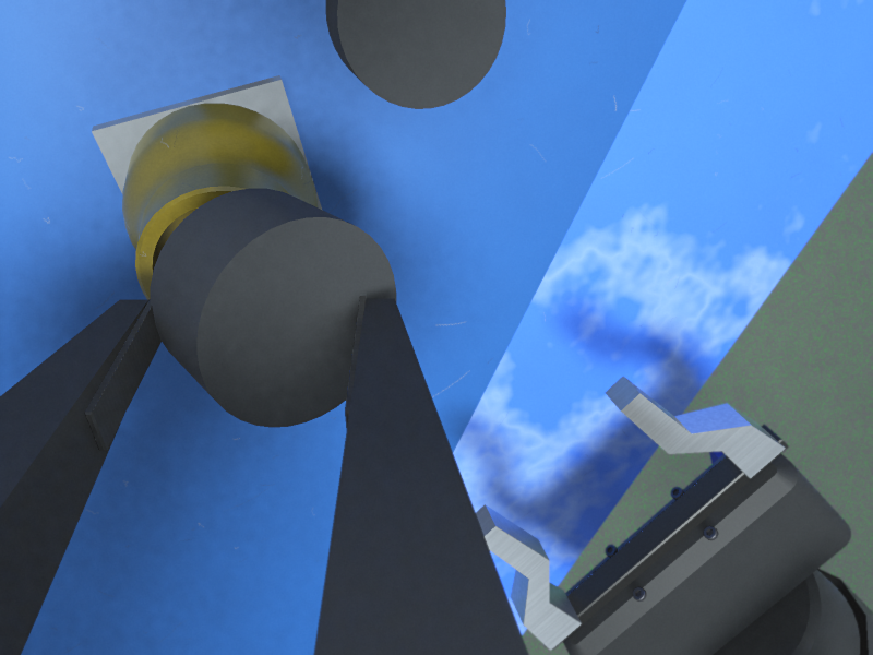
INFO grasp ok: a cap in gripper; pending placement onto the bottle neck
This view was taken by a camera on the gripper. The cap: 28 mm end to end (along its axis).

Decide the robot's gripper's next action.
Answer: Swing the cap's rear end 23.2° left and 6.1° away from the camera, pivoting on its leading end. Shift the cap 5.5 mm left and 3.1 mm away from the camera. Then guide it straight on.

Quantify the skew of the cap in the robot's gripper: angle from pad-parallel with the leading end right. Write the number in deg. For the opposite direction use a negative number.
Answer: -38.3
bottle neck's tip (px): (227, 268)
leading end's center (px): (251, 287)
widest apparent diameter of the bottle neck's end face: 171 px
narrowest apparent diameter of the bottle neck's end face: 146 px
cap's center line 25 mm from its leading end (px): (300, 322)
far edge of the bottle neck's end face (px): (234, 337)
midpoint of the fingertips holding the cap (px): (262, 313)
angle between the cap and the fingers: 38.9°
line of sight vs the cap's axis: 32.6°
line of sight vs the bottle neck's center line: 27.2°
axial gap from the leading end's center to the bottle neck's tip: 17.0 mm
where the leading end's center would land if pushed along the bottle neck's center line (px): (247, 257)
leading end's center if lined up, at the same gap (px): (229, 299)
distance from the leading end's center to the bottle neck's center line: 6.4 mm
